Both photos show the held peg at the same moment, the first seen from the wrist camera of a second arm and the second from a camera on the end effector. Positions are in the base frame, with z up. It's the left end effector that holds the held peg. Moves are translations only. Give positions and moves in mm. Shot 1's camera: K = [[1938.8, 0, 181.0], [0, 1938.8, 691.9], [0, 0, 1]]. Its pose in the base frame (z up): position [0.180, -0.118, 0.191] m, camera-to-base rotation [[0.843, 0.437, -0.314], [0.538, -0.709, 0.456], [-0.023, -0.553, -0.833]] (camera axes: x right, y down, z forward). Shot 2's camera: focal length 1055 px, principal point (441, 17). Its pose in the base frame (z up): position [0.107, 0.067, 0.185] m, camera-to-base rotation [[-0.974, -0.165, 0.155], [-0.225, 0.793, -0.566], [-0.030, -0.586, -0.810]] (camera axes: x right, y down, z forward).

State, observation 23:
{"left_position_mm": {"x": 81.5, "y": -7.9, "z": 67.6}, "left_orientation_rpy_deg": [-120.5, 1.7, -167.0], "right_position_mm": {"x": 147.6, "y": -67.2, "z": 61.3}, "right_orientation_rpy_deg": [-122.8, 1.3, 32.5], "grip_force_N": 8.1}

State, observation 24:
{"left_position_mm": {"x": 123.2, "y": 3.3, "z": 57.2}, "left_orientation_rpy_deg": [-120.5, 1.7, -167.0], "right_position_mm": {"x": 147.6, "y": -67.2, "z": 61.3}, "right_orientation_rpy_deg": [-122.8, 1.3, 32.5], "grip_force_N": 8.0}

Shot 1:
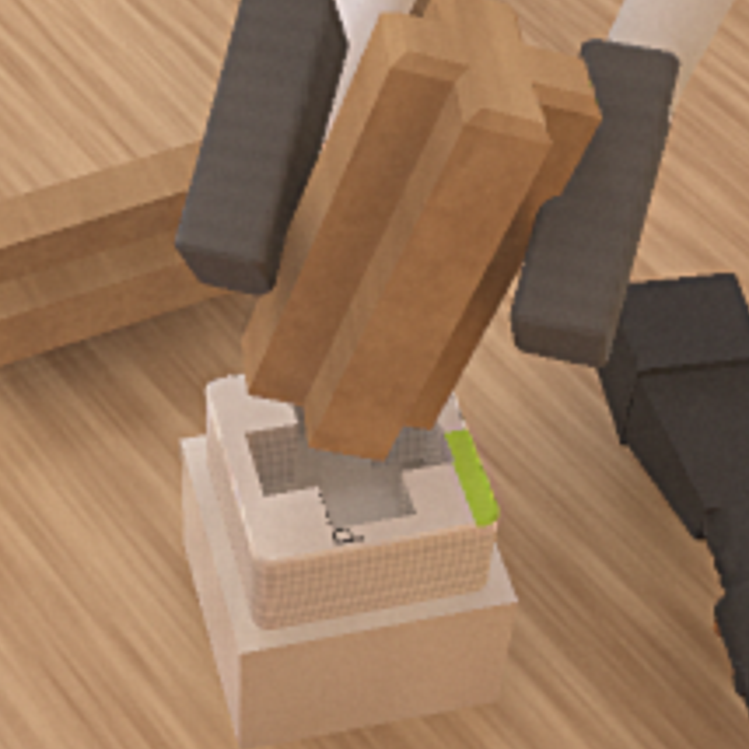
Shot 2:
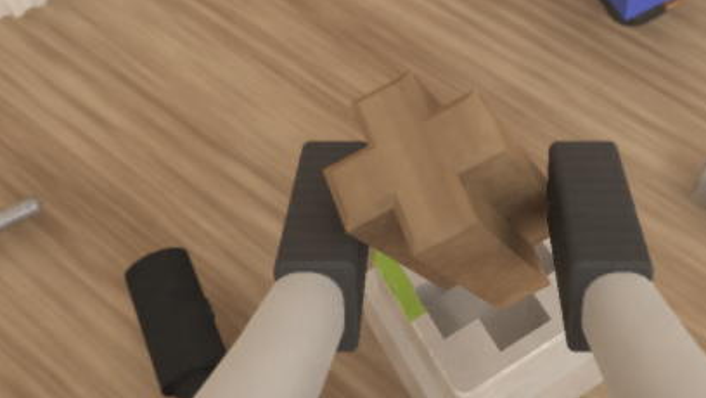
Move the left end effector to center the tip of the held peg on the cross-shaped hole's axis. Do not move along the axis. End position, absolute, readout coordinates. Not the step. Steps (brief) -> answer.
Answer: Now at {"x": 123.2, "y": 3.3, "z": 57.2}
Move by {"x": 1.1, "y": 2.5, "z": 0.0}
x: 123.2 + 1.1 = 124.3
y: 3.3 + 2.5 = 5.8
z: 57.2 + 0.0 = 57.2
Final answer: {"x": 124.3, "y": 5.8, "z": 57.2}
